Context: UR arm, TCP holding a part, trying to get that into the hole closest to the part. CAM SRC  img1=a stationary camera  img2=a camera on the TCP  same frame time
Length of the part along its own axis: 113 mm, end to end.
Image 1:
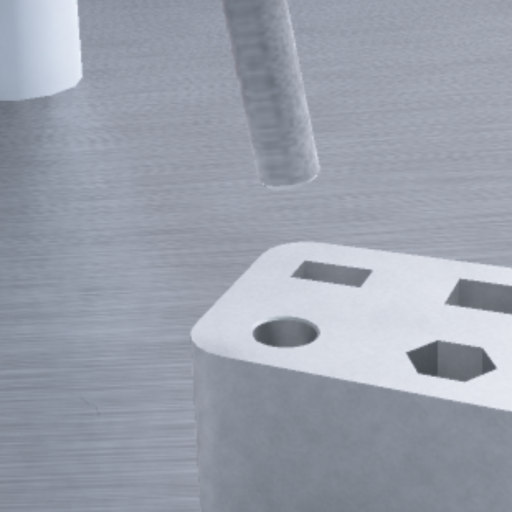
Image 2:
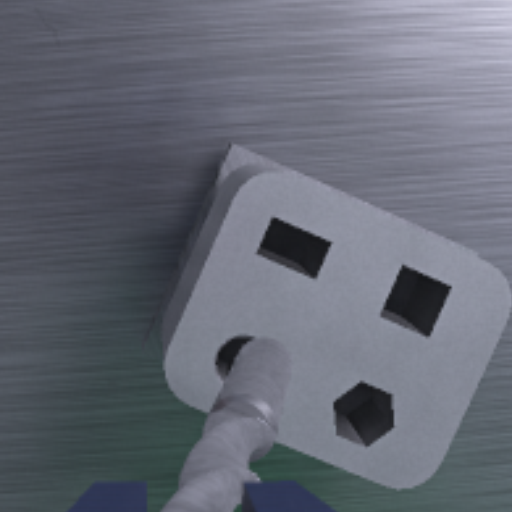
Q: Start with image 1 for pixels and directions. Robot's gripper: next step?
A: Swing the part's rear end 9° right, pivoting on its leading end. Move the part 1.6 mm left and 4.8 mm towards the camera. Then guide it straight in.
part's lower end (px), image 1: (290, 180)
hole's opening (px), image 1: (284, 331)
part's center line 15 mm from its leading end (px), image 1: (272, 95)
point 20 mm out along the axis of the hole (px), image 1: (281, 221)
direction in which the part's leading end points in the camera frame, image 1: [0.25, 0.94, 0.25]
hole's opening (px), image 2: (242, 363)
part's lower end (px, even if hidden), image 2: (264, 364)
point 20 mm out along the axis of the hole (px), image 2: (251, 384)
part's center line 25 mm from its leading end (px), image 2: (254, 392)
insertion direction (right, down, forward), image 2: [0.00, -0.12, 0.99]
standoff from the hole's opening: 25.4 mm
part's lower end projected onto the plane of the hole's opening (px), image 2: (252, 340)
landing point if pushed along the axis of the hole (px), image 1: (293, 318)

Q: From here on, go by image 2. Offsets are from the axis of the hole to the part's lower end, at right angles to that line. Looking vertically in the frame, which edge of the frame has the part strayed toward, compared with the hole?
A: The top edge

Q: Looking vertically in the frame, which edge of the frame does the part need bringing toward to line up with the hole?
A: The bottom edge
